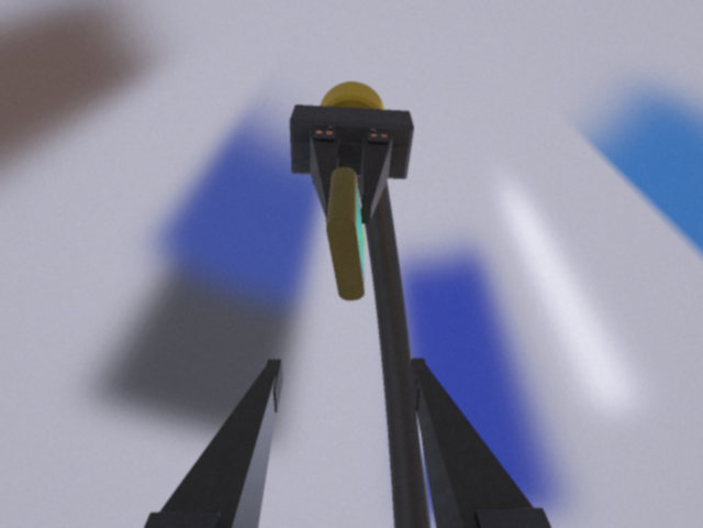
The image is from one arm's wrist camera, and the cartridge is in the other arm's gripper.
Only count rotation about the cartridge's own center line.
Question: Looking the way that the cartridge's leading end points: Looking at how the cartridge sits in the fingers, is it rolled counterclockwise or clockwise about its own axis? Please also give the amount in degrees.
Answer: Clockwise, 10°

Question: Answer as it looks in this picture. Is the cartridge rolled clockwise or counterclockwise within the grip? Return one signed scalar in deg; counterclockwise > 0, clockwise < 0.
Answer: 10

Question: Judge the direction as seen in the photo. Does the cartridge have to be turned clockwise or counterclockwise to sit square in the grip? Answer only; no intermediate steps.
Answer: Clockwise

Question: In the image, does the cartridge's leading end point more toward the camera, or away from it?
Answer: Toward

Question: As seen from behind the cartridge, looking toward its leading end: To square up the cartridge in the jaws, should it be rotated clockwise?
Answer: No
